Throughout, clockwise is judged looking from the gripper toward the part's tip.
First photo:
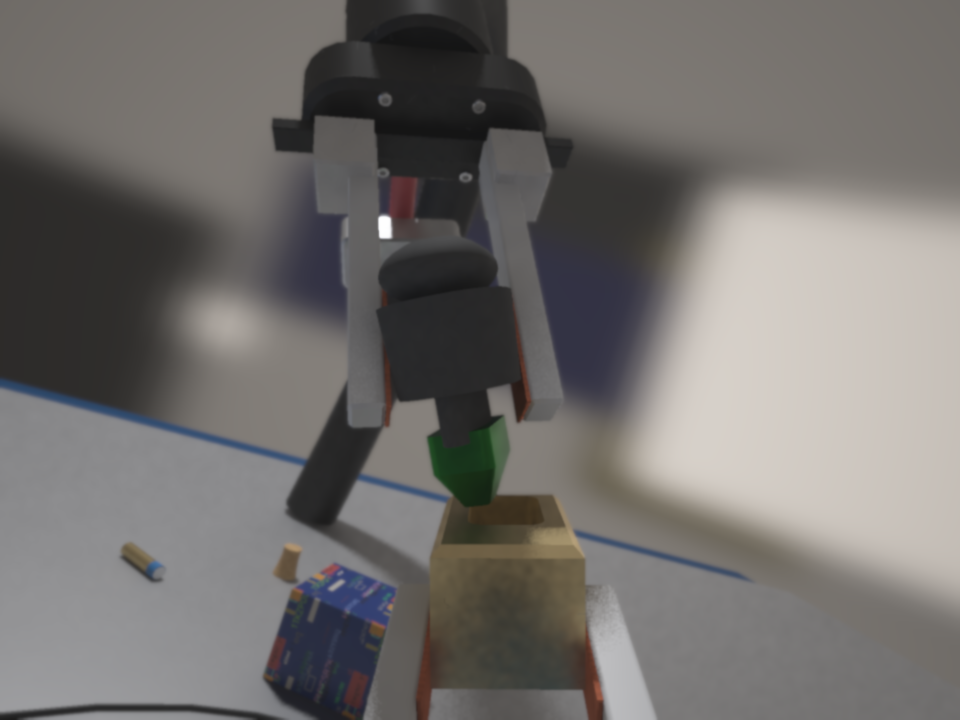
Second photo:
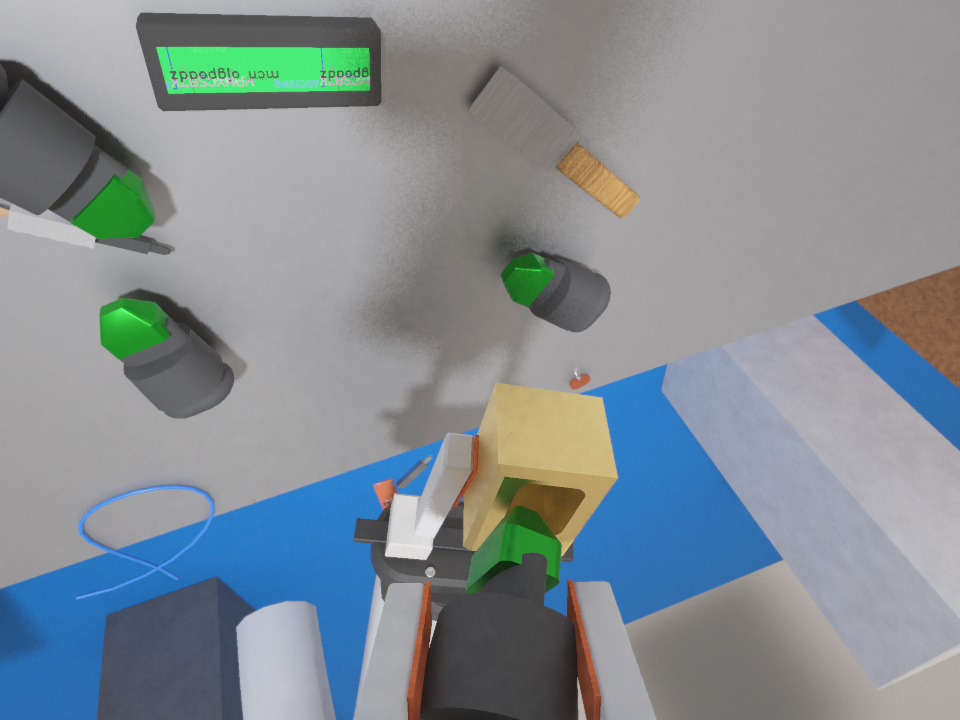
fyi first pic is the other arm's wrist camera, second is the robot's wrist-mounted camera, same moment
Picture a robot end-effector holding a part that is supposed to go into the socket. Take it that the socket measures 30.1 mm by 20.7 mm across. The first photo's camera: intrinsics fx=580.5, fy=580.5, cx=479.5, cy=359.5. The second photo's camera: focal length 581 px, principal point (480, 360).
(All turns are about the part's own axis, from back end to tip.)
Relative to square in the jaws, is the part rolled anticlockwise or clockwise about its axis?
Clockwise
